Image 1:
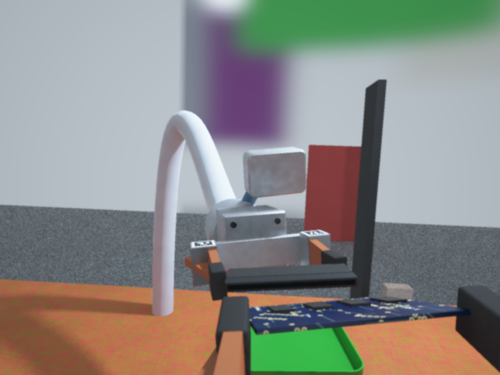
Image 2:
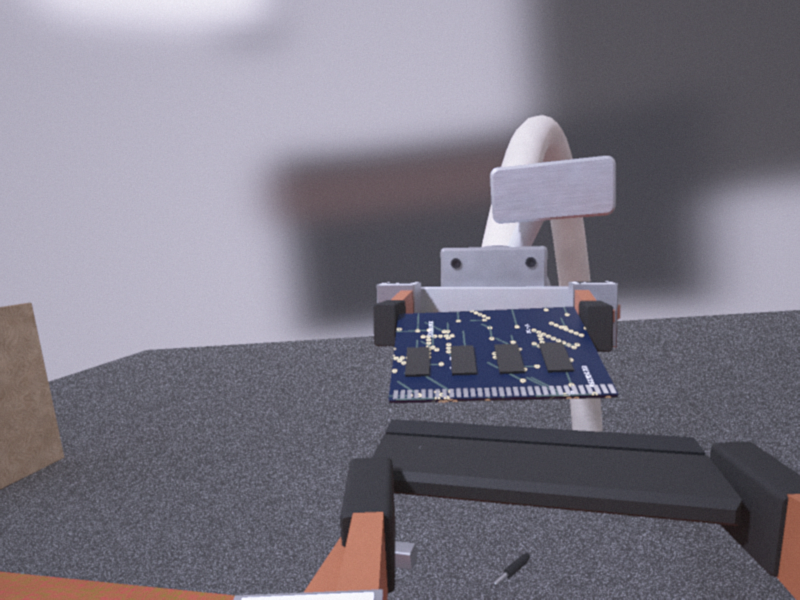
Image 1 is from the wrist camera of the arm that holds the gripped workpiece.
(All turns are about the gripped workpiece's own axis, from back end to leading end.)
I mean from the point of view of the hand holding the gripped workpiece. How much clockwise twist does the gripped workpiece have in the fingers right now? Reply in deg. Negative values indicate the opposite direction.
-1
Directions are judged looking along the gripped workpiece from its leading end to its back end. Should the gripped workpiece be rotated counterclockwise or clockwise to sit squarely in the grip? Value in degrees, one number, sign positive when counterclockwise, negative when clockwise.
1
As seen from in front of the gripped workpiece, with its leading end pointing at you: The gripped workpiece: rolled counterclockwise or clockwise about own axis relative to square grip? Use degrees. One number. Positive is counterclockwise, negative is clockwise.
-1
